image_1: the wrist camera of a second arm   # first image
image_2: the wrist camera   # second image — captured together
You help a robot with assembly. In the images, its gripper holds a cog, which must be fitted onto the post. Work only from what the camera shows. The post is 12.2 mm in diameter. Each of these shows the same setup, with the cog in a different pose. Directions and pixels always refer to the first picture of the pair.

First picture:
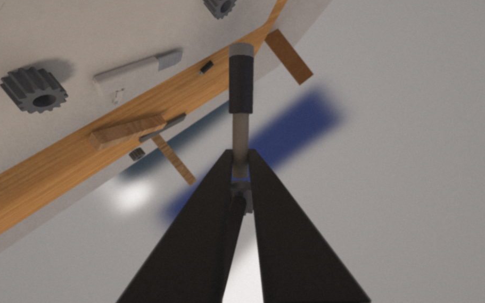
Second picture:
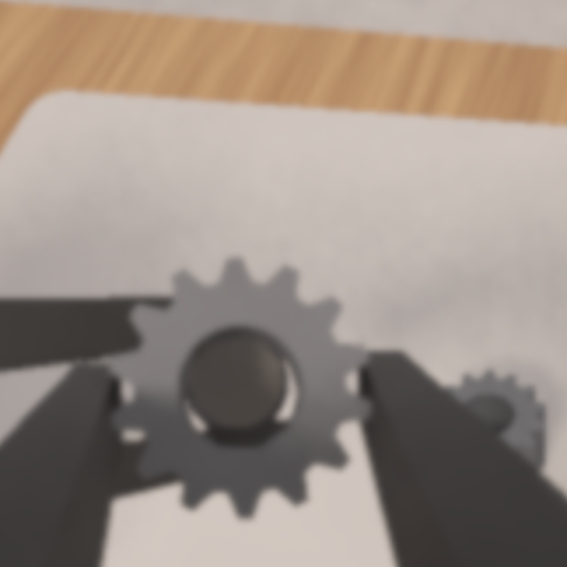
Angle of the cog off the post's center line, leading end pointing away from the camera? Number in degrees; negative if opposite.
0

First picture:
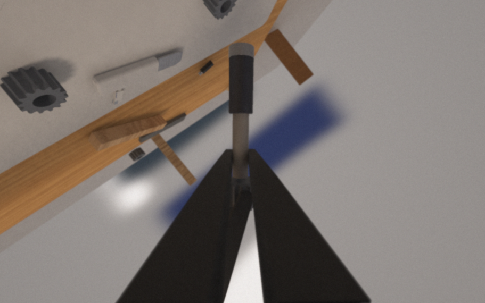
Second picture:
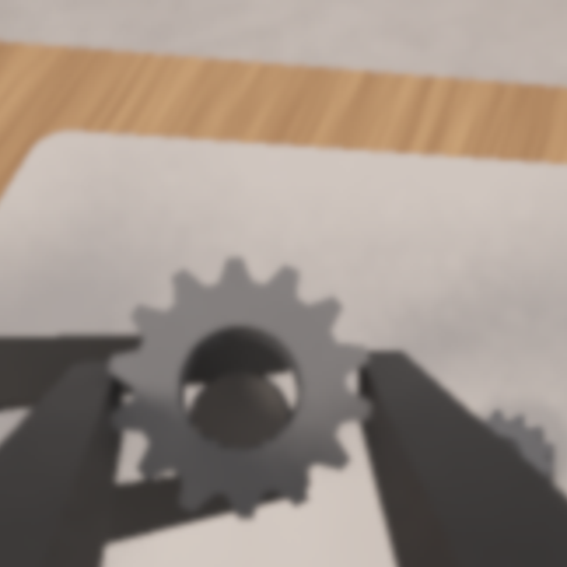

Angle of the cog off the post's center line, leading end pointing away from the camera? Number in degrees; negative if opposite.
0

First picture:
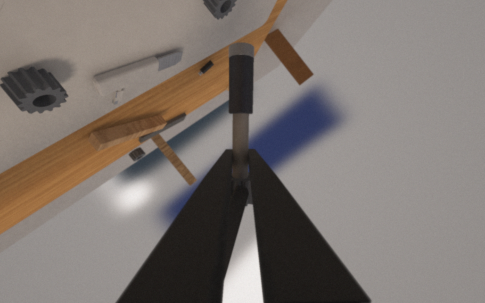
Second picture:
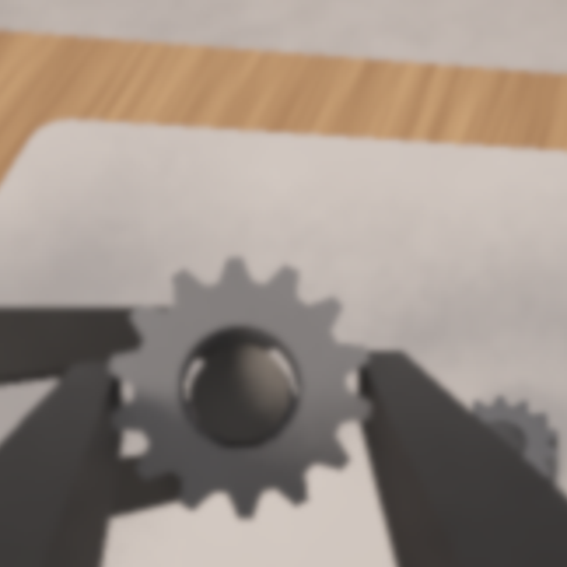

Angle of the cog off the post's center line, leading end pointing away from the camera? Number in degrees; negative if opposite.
0

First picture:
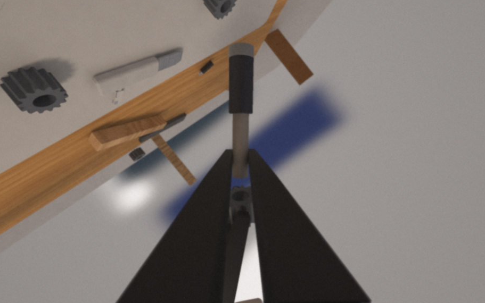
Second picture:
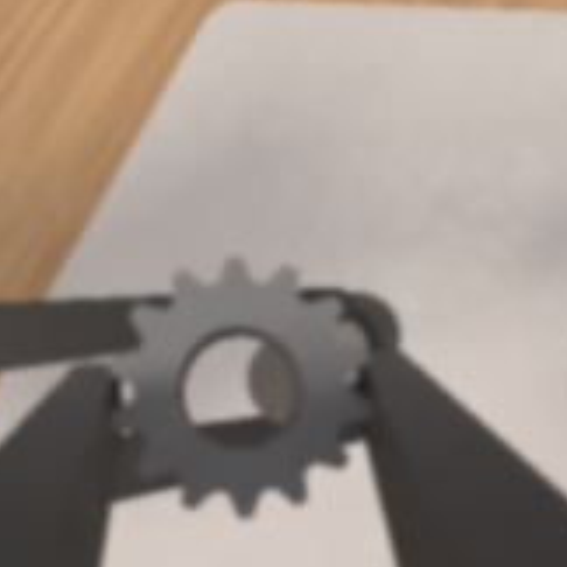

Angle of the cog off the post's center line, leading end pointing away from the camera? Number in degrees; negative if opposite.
-12

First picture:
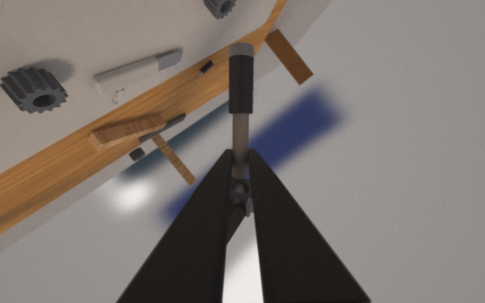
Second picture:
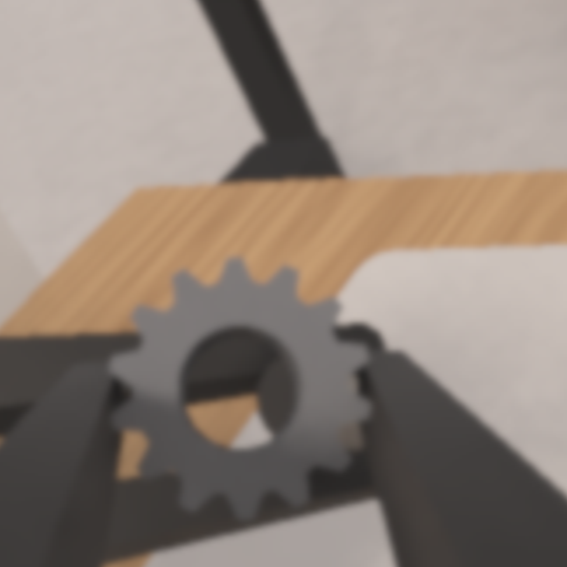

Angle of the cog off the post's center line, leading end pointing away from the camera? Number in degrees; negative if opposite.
-20
